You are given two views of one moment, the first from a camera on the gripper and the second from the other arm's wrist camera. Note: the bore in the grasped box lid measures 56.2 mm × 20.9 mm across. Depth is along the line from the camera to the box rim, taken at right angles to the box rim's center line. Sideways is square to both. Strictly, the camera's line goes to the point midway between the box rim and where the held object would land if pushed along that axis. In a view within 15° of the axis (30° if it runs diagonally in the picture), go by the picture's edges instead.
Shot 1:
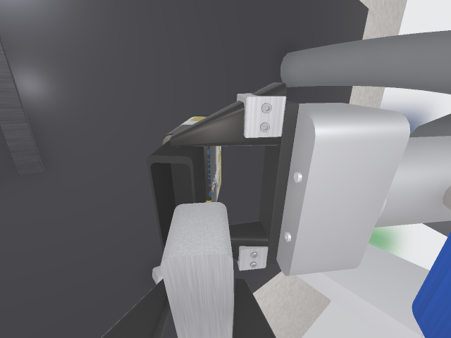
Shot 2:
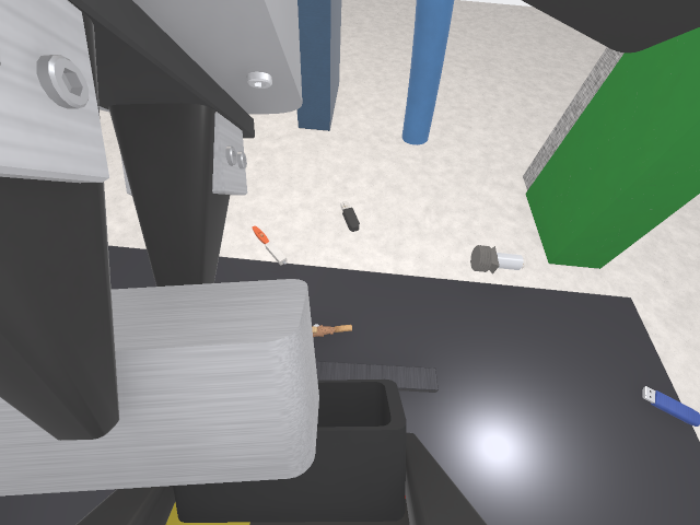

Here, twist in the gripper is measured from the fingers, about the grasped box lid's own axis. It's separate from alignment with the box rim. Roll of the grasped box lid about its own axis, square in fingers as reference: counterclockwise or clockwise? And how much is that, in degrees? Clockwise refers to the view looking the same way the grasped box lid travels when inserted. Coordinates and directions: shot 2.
0 deg

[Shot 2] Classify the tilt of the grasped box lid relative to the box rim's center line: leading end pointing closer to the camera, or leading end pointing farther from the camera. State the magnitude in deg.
8 deg farther

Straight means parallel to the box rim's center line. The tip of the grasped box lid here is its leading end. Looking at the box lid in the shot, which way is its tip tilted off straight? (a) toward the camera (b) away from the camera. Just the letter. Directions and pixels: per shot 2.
b

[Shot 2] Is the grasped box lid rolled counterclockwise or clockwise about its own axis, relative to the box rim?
Counterclockwise

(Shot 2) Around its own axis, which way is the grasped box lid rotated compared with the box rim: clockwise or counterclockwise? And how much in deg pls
2 deg counterclockwise

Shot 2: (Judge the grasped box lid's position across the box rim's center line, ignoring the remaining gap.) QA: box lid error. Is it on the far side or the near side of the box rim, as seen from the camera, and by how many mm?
Near side, 5 mm

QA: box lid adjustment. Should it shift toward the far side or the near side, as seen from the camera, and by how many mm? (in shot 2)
Far side, 5 mm

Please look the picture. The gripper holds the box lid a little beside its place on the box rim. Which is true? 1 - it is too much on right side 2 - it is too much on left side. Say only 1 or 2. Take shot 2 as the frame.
2

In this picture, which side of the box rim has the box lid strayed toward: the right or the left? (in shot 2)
It has strayed toward the left.

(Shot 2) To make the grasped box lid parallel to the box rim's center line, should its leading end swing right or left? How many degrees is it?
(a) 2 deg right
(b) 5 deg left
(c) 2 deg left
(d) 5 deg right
b

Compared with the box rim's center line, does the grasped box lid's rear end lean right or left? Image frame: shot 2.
Left

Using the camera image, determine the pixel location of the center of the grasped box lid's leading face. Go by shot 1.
(204, 251)

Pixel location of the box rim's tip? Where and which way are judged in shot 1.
(175, 210)

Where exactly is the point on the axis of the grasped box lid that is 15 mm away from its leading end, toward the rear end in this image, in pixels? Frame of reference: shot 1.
(204, 278)

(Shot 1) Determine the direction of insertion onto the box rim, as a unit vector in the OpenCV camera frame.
[0.10, -0.41, 0.90]

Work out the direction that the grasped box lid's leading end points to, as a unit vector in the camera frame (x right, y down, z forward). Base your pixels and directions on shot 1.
[-0.06, -0.44, 0.90]

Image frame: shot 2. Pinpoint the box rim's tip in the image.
(290, 402)

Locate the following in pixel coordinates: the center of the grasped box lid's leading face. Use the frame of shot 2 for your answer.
(177, 432)

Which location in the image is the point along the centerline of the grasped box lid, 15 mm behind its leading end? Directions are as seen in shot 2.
(158, 373)

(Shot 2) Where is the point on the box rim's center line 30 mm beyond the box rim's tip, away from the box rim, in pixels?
(283, 287)

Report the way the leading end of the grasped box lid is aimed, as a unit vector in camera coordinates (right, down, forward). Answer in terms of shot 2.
[0.05, 0.93, 0.35]

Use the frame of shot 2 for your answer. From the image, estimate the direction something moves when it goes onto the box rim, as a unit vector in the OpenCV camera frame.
[0.02, 0.98, 0.20]

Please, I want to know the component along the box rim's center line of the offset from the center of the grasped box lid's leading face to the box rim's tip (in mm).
3

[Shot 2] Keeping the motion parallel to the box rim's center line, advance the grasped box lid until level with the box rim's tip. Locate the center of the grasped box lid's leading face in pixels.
(179, 445)

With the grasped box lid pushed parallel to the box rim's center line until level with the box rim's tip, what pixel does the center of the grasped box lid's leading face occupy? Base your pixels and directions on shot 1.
(205, 246)
